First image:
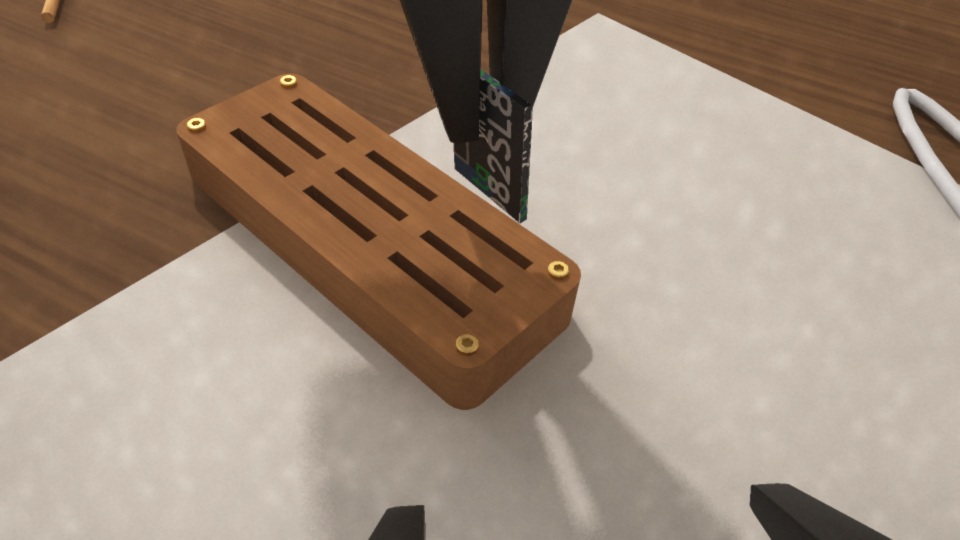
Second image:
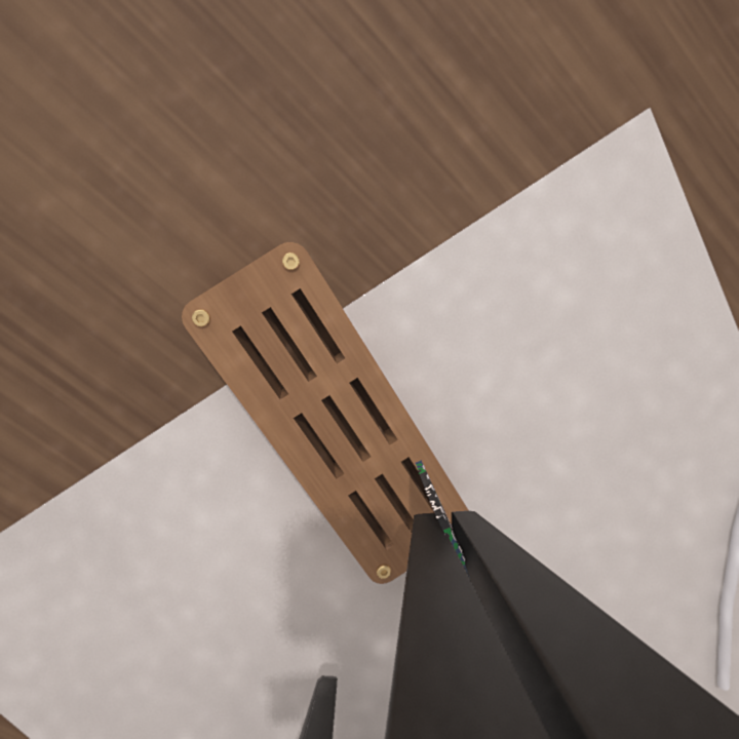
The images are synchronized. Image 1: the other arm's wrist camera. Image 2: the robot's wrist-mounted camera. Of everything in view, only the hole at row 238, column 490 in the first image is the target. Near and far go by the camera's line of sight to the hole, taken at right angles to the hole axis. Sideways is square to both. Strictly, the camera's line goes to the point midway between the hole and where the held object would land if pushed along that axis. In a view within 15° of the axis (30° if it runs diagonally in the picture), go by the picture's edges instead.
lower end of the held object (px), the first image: (489, 194)
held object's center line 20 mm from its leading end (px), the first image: (489, 126)
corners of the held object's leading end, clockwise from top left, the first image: (454, 169), (461, 166), (526, 220), (519, 224)
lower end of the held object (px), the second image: (432, 493)
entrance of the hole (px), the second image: (423, 487)
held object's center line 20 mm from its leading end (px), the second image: (447, 528)
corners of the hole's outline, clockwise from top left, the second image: (400, 461), (408, 456), (445, 512), (437, 518)
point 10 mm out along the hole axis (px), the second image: (431, 502)
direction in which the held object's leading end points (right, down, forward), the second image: [-0.08, -0.22, 0.97]
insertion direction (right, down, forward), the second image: [-0.14, -0.21, 0.97]
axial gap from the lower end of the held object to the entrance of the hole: 1.13 cm
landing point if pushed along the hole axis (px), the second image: (424, 477)
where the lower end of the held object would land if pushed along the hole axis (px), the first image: (486, 228)

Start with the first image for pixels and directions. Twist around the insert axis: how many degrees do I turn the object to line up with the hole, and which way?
7°, counterclockwise

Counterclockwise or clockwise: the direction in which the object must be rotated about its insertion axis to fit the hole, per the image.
counterclockwise

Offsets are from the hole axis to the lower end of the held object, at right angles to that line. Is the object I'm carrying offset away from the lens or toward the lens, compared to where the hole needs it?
It's offset away from the lens.

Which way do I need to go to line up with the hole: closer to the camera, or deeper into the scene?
Closer to the camera.

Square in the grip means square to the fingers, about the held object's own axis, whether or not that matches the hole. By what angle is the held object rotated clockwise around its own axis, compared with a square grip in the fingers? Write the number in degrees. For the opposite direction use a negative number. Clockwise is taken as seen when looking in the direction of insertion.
-23

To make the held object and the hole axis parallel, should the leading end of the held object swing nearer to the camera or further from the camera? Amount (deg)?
2 degrees nearer

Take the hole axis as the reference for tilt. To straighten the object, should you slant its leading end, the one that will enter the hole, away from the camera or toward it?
toward
